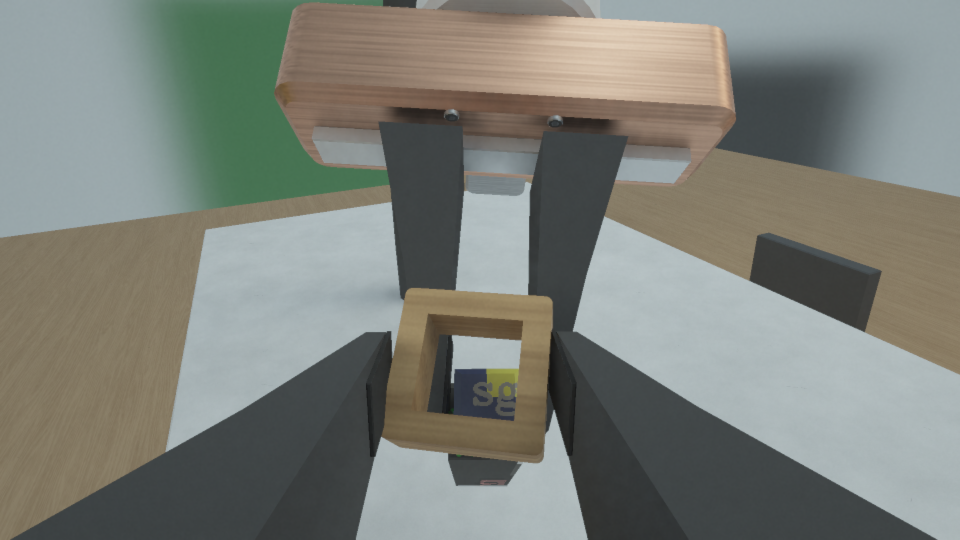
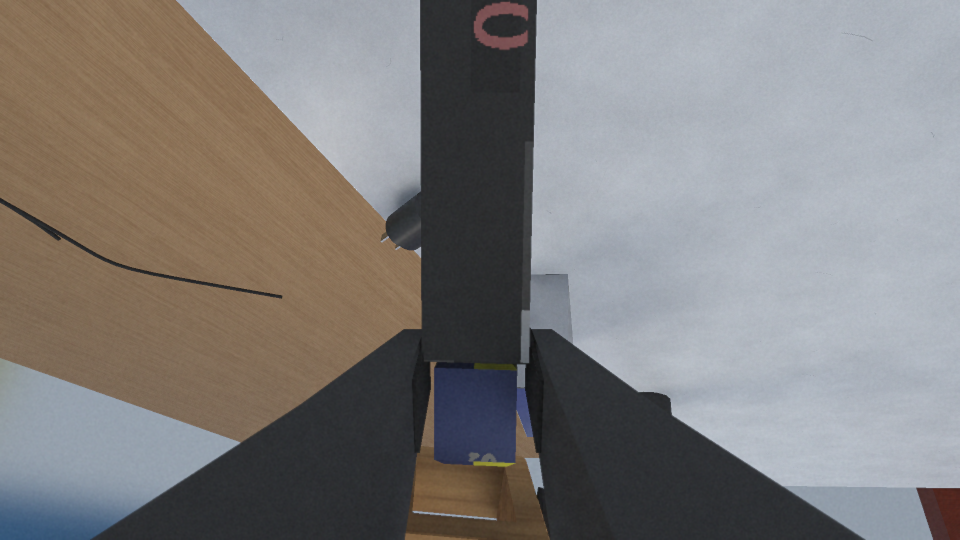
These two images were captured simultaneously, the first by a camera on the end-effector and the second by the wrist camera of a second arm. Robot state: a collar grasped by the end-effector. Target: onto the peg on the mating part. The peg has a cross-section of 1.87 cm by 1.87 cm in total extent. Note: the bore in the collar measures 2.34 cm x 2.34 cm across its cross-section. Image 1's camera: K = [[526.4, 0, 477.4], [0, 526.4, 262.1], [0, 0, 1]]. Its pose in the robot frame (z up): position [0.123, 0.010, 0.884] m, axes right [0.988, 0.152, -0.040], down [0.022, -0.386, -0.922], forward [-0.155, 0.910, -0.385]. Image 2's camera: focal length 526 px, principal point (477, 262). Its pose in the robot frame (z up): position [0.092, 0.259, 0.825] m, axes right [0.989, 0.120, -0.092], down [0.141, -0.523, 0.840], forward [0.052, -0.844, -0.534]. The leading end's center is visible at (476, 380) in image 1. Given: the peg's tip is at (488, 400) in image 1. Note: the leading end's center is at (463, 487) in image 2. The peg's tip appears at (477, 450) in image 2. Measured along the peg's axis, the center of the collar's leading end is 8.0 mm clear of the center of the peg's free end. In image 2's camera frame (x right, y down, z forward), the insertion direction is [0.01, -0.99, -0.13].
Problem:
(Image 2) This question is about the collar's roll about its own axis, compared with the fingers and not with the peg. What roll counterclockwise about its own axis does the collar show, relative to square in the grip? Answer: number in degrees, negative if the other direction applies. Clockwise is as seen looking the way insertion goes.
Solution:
-8
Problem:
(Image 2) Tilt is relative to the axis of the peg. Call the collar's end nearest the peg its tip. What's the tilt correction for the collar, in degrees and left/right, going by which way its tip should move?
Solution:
8° left
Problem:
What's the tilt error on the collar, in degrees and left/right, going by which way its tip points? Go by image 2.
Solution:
8° right
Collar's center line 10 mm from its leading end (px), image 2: (457, 524)
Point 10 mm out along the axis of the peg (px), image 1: (489, 391)
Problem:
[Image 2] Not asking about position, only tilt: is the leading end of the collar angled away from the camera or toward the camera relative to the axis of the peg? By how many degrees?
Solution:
Toward, 1 deg
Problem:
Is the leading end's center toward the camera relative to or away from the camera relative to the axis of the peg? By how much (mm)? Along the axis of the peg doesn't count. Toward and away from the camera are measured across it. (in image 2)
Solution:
Toward, 3 mm
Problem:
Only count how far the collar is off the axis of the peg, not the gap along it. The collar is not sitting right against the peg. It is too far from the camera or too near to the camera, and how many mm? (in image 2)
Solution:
Too near to the camera, by 3 mm.
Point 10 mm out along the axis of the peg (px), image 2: (476, 488)
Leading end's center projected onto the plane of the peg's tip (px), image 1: (476, 388)
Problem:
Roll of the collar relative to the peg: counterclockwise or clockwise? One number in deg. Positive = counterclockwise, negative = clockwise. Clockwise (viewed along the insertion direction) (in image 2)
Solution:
-8
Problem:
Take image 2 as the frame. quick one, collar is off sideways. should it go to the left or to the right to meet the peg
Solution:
to the right
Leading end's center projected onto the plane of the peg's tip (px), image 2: (463, 456)
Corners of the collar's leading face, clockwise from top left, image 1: (420, 309), (552, 319), (543, 464), (394, 447)
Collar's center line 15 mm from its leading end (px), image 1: (468, 364)
